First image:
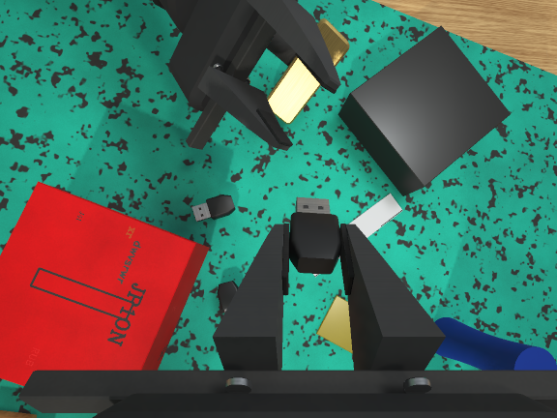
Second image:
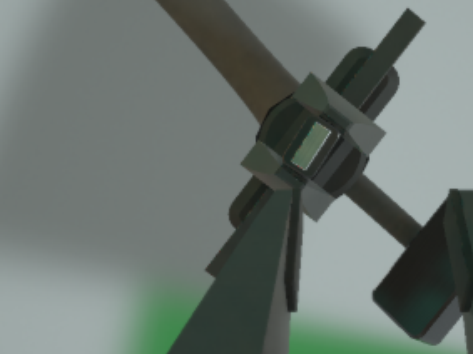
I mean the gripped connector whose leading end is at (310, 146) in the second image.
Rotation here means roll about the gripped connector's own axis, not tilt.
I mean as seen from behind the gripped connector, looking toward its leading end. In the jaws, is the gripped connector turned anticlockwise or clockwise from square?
clockwise

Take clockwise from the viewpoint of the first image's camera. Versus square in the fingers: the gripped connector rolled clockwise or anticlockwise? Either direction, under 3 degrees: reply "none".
clockwise

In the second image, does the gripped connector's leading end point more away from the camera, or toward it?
toward
